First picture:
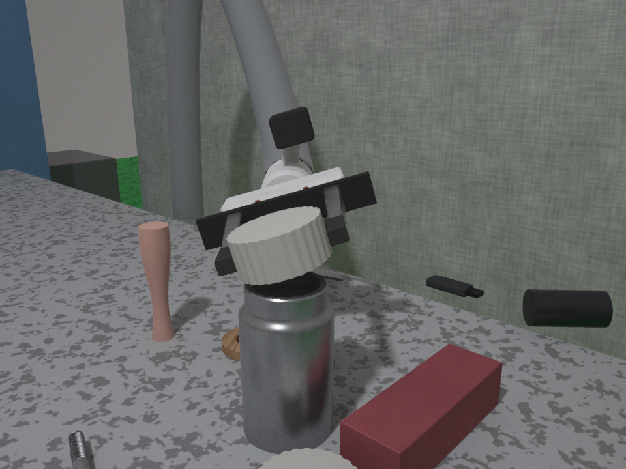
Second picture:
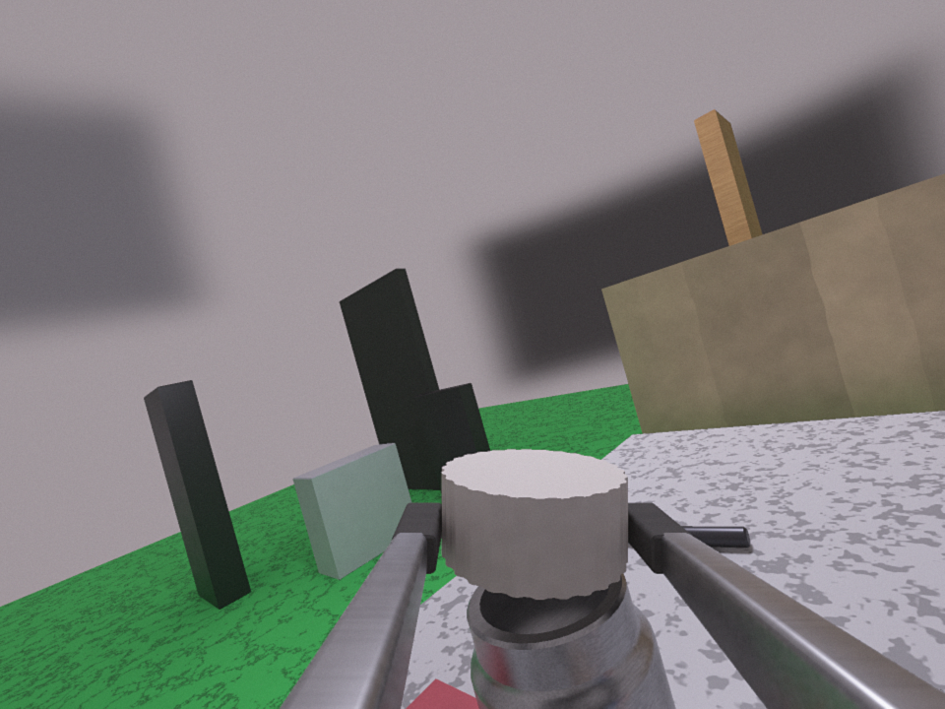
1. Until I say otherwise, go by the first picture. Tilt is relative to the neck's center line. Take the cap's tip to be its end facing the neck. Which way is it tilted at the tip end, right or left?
right
